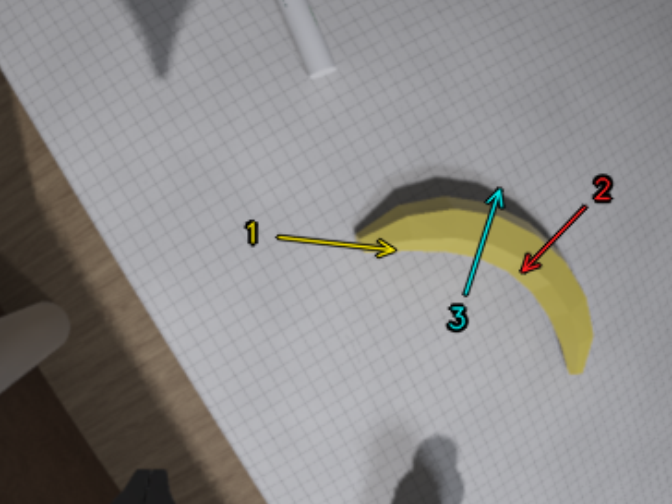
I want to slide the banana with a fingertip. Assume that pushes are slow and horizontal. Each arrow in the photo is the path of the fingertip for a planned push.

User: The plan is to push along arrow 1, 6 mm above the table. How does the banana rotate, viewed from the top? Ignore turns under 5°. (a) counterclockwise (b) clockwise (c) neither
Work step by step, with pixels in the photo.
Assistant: The push goes from [278, 237] to [393, 250].
In the photo, it goes mostly right.
The center of mass is at [510, 263]. Projected to the push's height, it's at [505, 262].
The push's line passes through the center of mass.
Pushing right, through the center of mass, slides it with almost no turn.
Answer: c
